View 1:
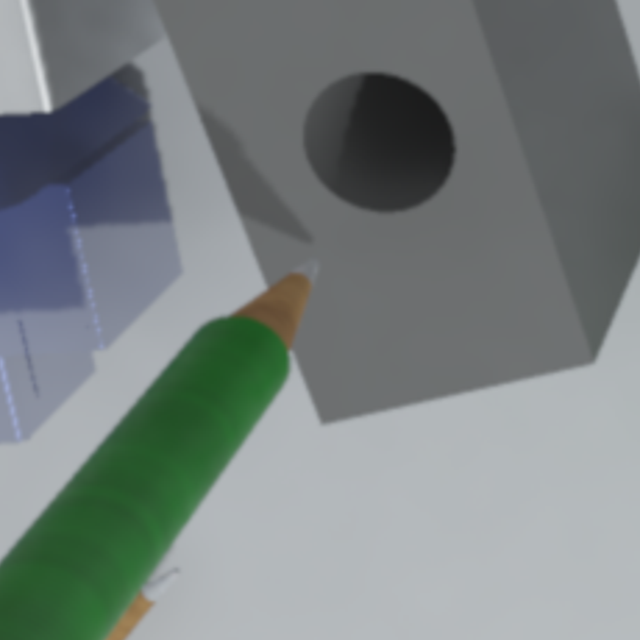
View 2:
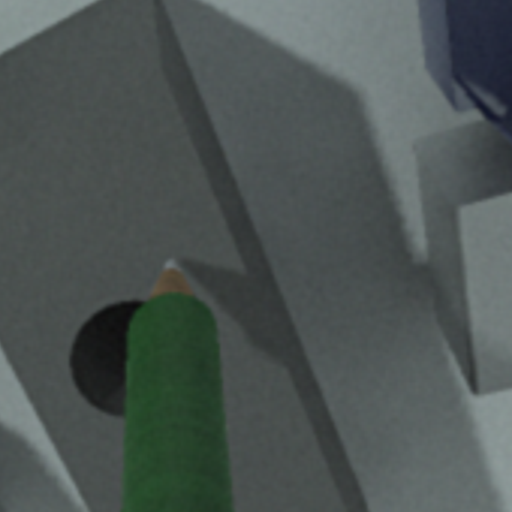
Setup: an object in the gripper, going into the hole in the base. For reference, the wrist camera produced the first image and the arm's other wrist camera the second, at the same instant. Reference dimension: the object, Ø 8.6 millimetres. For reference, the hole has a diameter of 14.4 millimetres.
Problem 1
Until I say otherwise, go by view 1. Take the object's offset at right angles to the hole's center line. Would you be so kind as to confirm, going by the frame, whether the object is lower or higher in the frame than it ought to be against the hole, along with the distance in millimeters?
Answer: Lower, 11.1 mm
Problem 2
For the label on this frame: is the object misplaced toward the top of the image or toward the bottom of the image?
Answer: Bottom
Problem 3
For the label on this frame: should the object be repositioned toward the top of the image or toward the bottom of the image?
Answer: Top
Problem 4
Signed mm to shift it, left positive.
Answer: -6.6 mm
